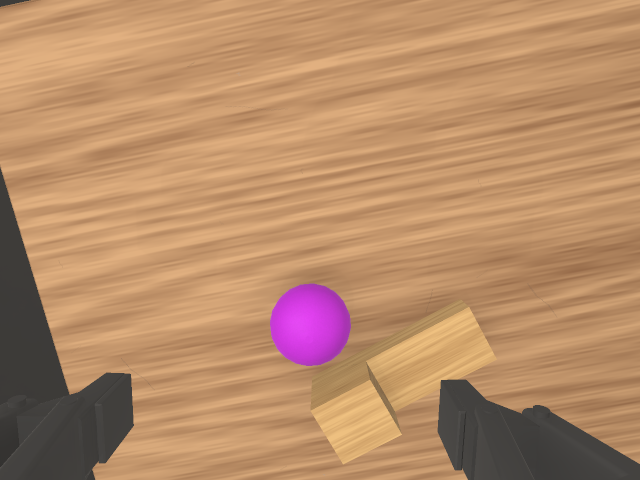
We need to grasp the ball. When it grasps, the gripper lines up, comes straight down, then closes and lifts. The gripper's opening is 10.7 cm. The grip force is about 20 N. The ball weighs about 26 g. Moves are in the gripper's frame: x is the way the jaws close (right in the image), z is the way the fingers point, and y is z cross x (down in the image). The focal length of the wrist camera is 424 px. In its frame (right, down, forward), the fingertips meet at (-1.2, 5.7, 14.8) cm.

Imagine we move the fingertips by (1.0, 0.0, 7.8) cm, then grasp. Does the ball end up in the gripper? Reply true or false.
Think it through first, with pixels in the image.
Open fingertips: (215, 323) and (416, 327)
Their height above the table: 2.5 cm
Way in: clear.
The fingers overlap it by 1.8 cm from their tips.
Width at the pads: 4.2 cm
Once gripped, the pads press on it about 10° from head-on.
Weight: about 26 g
Center of mass: (310, 324), 0.0 cm horizontally from the middle of where it's gripped
The pads can hold that.
Answer: true
